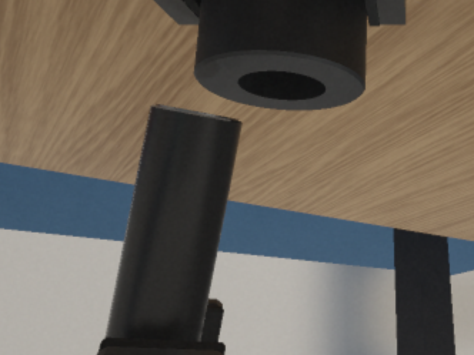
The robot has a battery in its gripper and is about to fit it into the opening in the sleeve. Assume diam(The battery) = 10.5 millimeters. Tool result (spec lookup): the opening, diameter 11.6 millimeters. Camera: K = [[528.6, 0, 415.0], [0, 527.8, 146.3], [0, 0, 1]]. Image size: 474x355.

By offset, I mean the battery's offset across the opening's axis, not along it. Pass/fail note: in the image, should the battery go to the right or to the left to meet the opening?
To the right

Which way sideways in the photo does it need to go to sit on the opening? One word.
right

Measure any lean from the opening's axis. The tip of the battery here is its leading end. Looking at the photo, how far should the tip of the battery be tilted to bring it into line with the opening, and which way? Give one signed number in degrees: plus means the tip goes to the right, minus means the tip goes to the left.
-6°

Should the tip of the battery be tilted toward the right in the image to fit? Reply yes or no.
no

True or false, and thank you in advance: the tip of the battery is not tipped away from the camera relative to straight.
True

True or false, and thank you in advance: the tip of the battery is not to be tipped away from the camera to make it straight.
False

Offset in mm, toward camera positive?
3 mm

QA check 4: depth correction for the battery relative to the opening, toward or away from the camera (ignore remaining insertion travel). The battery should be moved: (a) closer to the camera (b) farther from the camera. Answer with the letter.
b

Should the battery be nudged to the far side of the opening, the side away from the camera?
Yes
